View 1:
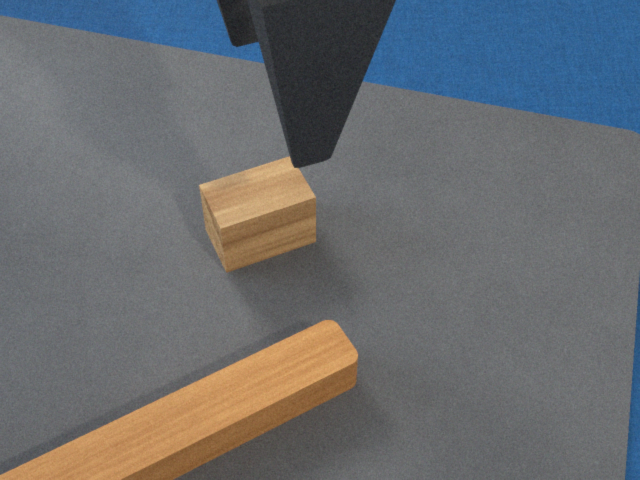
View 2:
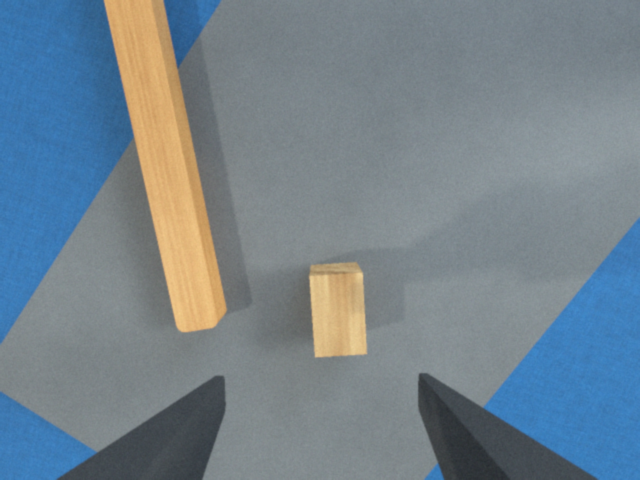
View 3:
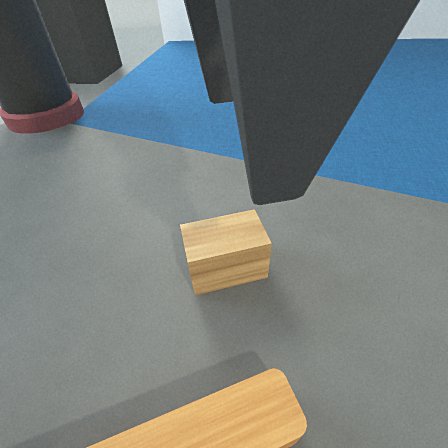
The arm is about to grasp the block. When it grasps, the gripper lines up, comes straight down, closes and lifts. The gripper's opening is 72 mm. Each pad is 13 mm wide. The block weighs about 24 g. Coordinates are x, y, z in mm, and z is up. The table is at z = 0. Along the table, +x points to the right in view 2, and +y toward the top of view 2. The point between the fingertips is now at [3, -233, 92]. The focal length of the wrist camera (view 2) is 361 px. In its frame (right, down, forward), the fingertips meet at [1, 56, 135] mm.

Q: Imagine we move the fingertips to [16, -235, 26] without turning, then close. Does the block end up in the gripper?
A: Yes

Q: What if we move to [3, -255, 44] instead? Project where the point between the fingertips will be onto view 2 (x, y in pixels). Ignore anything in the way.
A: [322, 382]

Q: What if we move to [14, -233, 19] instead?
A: [340, 322]

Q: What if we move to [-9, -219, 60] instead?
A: [296, 326]

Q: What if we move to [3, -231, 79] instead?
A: [321, 370]

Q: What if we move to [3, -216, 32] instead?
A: [321, 301]

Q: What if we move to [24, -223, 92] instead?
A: [380, 366]

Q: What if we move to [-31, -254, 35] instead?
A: [258, 372]
